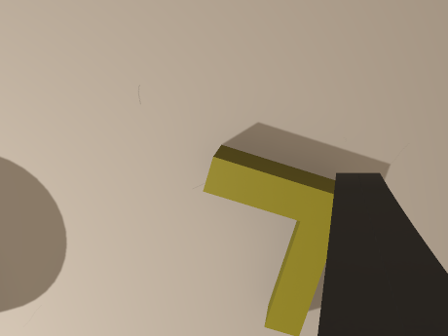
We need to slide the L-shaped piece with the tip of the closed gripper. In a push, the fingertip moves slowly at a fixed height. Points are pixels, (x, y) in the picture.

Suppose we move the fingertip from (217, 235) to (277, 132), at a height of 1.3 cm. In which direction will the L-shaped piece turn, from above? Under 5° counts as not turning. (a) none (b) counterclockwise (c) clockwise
c
